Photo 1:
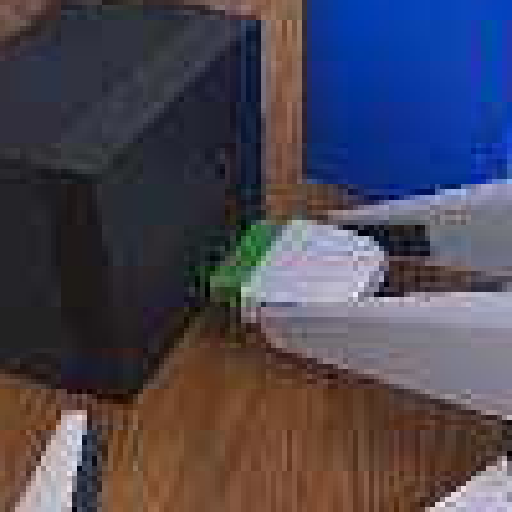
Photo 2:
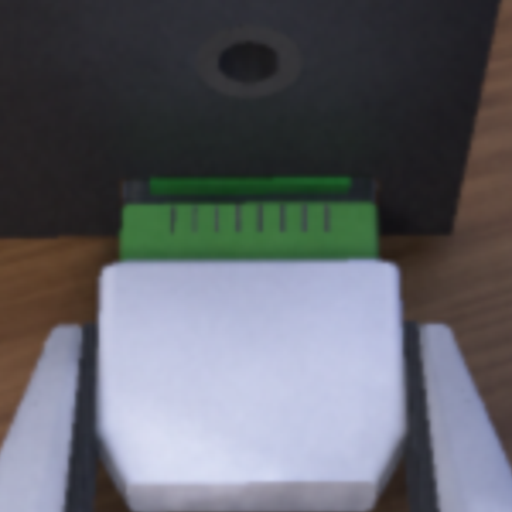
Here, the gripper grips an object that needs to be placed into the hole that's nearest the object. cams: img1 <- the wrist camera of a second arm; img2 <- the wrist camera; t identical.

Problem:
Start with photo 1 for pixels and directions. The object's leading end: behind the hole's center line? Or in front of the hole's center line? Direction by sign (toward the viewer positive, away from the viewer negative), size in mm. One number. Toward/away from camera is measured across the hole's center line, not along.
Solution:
0

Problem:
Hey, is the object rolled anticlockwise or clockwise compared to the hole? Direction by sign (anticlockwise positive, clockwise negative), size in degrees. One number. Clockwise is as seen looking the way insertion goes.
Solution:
0
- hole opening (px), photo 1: (223, 254)
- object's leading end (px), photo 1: (234, 257)
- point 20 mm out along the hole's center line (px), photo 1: (300, 275)
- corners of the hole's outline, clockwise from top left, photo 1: (247, 212), (248, 233), (196, 299), (195, 278)
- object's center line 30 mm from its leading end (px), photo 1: (352, 289)
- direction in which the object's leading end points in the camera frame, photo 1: [-0.92, -0.30, 0.26]
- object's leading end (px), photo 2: (249, 217)
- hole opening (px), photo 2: (249, 195)
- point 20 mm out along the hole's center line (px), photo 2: (250, 351)
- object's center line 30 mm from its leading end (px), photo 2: (251, 463)
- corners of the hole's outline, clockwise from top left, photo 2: (121, 178), (377, 177), (373, 210), (125, 212)
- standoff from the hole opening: 3 mm
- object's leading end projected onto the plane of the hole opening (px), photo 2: (249, 195)
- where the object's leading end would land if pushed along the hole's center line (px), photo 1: (223, 254)
